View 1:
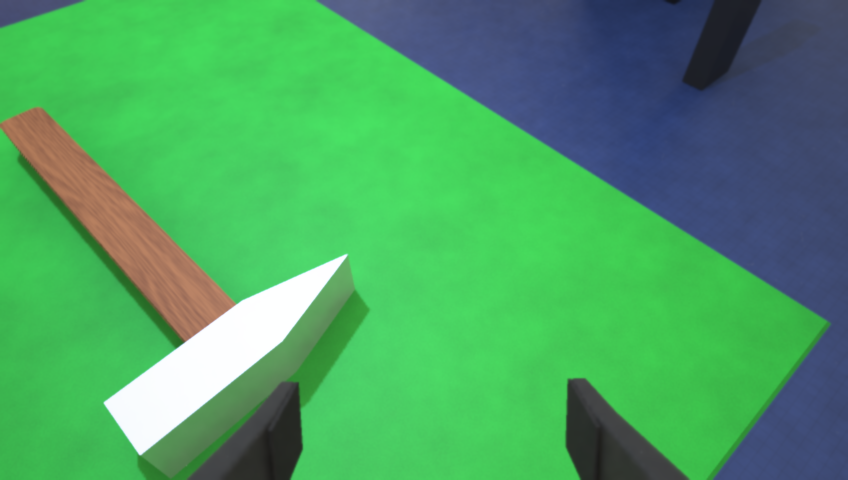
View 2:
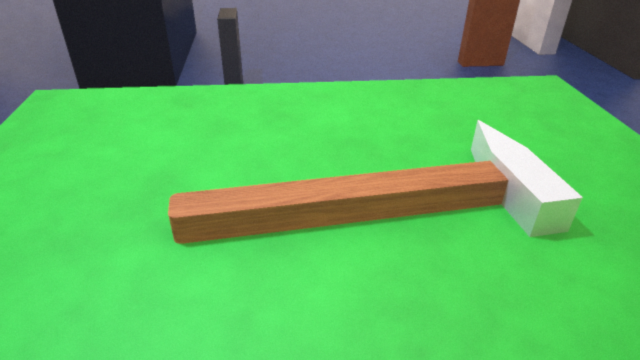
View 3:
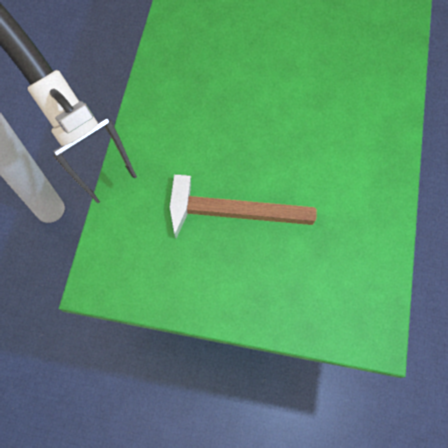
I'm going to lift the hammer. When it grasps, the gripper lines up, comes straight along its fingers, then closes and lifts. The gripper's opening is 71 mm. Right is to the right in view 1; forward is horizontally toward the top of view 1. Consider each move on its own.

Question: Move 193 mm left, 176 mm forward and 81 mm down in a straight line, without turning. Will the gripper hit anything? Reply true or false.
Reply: true

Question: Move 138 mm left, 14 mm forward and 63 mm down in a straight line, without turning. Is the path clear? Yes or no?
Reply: Yes

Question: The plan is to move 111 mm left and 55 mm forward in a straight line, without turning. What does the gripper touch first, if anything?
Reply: Nothing

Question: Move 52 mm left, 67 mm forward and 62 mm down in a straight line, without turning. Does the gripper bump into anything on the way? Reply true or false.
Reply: true

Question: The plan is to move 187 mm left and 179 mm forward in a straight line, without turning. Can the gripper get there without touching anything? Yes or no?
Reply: Yes
